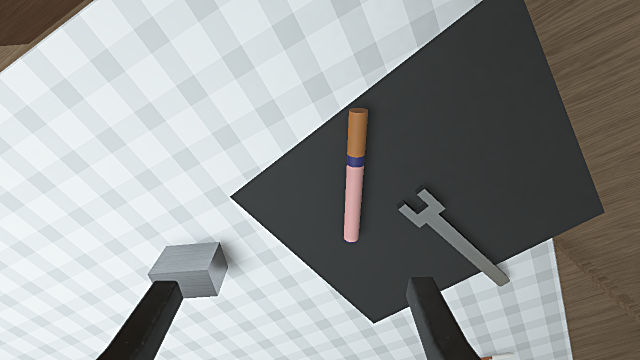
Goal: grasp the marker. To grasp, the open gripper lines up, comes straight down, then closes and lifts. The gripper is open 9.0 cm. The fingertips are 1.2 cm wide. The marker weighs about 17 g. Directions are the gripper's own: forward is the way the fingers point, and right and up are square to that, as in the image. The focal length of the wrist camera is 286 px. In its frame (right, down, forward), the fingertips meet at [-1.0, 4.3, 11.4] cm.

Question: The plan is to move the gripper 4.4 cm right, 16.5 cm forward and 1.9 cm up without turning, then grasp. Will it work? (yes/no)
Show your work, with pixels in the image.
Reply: Open fingertips: [305, 118] and [408, 117]
Their height above the table: 0.5 cm
Way in: clear.
The fingers overlap it by 1.1 cm from their tips.
Width at the pads: 1.5 cm
Once gripped, the pads press on it head-on.
Weight: about 17 g
Center of mass: [354, 181], 6.2 cm horizontally from the middle of where it's gripped
The pads can hold that.
Answer: yes
